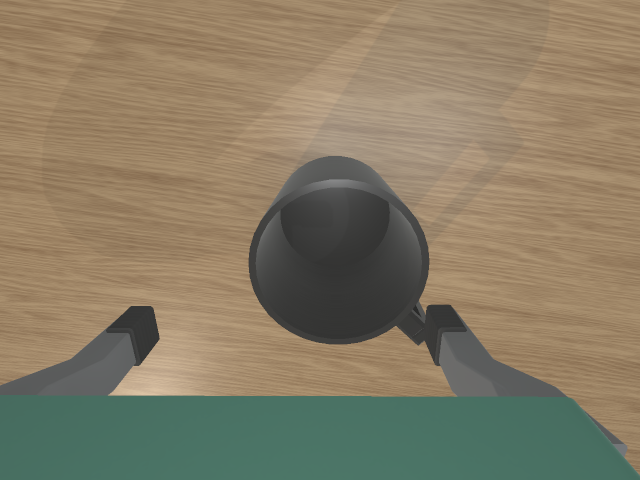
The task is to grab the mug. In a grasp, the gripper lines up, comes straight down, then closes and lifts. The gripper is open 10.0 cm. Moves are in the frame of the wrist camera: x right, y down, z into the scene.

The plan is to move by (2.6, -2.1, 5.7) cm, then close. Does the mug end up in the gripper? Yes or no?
Yes

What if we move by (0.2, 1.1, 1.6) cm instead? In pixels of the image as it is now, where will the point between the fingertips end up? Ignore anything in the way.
(298, 339)

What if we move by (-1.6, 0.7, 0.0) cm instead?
(247, 341)

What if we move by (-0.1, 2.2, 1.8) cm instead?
(289, 363)
